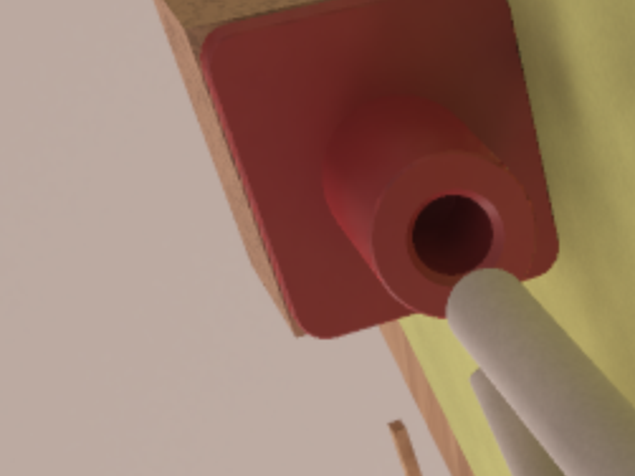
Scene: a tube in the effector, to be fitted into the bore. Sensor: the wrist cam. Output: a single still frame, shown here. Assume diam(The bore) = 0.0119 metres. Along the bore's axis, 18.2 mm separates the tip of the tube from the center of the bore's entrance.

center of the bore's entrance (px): [456, 239]
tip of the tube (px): [488, 309]
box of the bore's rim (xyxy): [415, 198, 495, 278]
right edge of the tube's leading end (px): [528, 299]
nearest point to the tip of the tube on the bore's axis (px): [500, 291]
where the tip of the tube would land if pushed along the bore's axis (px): [445, 256]

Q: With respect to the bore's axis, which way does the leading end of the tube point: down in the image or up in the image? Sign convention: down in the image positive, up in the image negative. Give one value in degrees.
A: +1

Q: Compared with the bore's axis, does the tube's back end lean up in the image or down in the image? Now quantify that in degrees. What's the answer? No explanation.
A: up, 1°

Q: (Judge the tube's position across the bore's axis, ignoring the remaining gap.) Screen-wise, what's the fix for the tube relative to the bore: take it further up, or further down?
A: Take it further up on the screen.

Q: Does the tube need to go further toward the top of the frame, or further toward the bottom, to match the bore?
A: Further toward the top
